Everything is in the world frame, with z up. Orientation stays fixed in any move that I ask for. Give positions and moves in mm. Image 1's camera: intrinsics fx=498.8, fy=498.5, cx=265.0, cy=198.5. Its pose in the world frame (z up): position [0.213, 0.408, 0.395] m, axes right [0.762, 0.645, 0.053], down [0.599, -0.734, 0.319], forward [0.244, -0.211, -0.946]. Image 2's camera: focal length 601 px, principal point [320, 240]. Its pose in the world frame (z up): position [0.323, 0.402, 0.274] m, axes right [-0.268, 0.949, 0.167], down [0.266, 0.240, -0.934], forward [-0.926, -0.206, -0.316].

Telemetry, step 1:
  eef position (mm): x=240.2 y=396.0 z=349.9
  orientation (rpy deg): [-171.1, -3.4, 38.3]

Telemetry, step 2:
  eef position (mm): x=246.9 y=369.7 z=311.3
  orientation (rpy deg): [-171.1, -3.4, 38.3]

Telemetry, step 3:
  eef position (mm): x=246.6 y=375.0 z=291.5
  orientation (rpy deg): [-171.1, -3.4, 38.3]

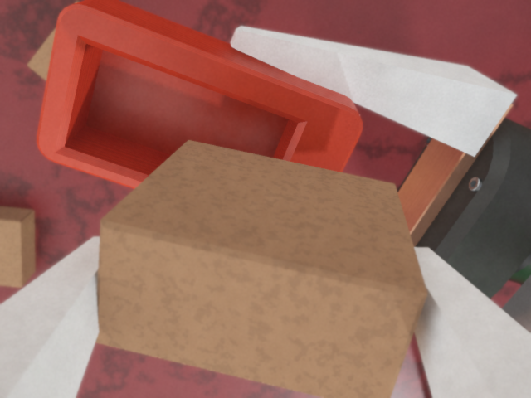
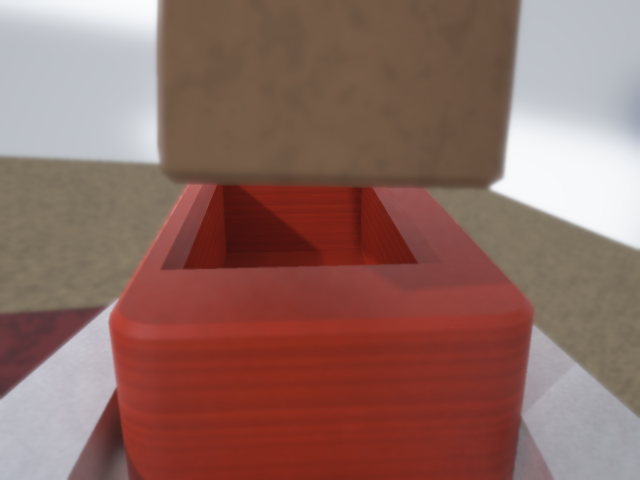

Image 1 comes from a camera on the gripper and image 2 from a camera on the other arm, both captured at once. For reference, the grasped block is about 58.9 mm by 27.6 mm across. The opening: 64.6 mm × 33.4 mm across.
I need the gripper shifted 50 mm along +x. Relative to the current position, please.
x=50.0 y=0.0 z=0.0
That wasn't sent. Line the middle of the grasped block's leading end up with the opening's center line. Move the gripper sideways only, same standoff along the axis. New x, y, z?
x=212.8 y=366.7 z=291.9
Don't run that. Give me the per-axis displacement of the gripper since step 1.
x=6.4 y=-21.0 z=-58.4
